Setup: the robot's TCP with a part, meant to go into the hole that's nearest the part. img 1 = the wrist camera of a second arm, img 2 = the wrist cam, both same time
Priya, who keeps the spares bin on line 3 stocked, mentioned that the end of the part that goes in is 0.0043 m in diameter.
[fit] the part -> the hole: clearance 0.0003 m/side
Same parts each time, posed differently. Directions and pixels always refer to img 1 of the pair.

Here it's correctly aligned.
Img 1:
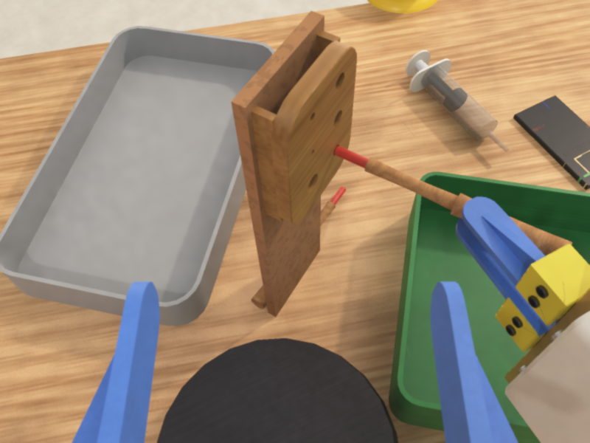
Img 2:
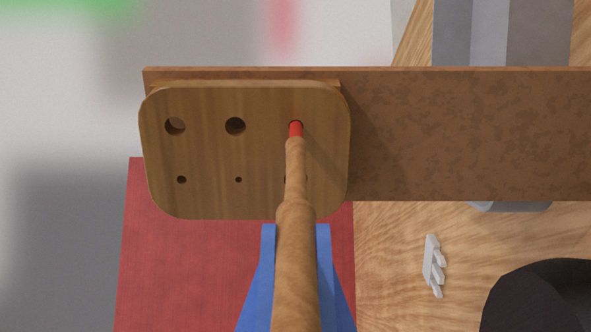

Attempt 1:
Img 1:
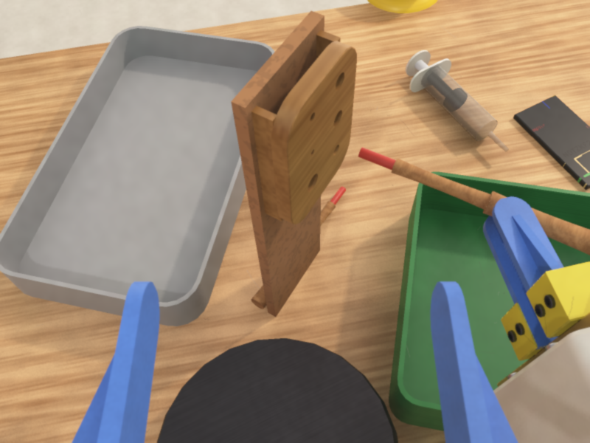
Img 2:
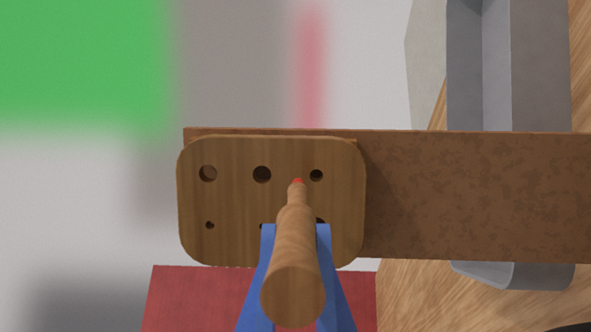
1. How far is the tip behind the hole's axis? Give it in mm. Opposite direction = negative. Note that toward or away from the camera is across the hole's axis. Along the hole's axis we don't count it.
-5.1
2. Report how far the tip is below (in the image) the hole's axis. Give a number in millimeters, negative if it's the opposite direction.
-3.2
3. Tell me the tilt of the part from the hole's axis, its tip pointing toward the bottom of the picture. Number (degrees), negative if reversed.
2
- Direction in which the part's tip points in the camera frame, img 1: [-0.90, -0.39, 0.22]

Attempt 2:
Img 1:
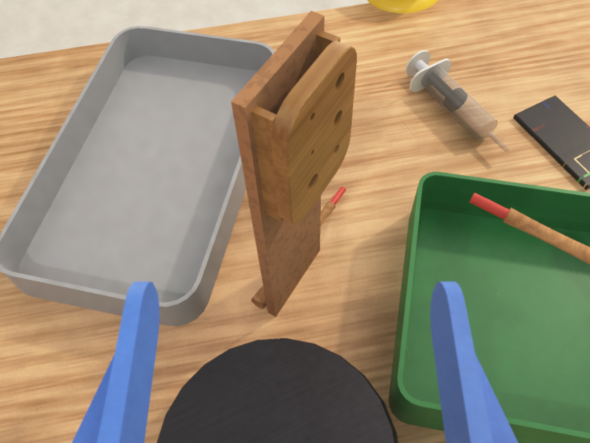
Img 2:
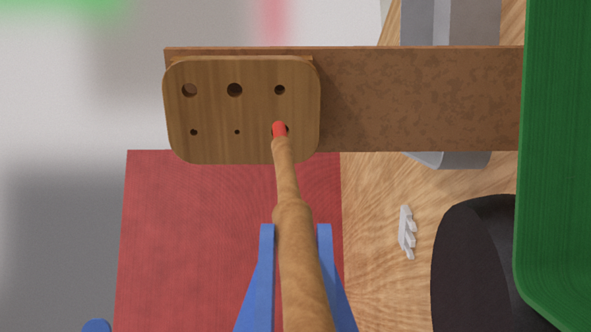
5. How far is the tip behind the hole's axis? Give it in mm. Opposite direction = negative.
4.1
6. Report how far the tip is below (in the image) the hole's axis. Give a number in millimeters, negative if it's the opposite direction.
-4.7
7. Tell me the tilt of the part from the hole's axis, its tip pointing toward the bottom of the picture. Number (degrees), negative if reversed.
-2
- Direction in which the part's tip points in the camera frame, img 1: [-0.85, -0.47, 0.23]

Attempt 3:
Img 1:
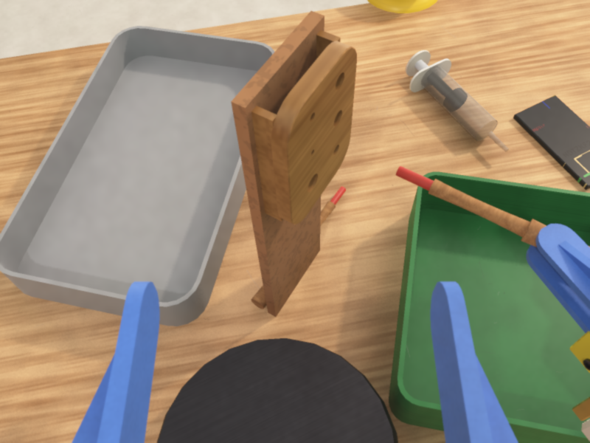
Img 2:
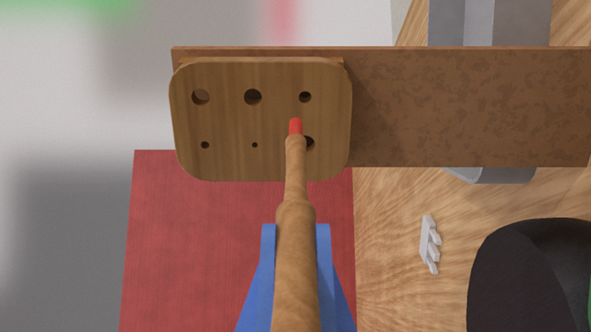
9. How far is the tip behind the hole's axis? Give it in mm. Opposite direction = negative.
-2.5
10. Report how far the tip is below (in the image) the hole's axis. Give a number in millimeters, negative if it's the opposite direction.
-2.6
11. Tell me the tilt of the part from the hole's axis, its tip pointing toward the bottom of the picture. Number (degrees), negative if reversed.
-1
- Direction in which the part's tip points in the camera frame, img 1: [-0.85, -0.44, 0.30]

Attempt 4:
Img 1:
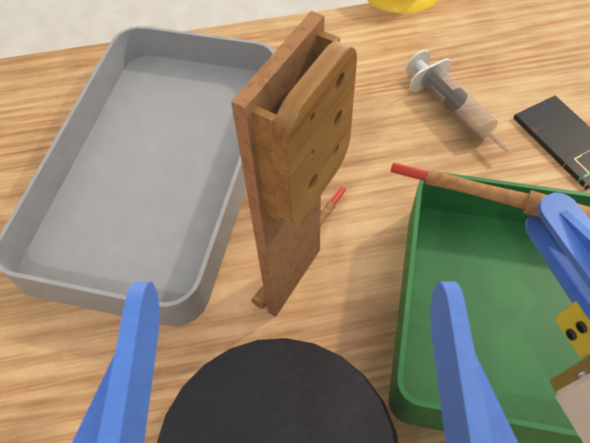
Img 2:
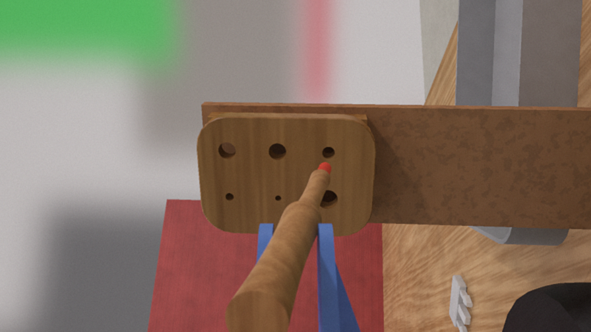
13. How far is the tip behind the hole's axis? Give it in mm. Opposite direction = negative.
0.8
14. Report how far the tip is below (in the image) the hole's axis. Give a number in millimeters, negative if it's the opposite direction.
-2.9
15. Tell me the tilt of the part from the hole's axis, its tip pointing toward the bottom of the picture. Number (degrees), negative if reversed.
9
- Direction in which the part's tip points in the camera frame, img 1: [-0.91, -0.28, 0.30]
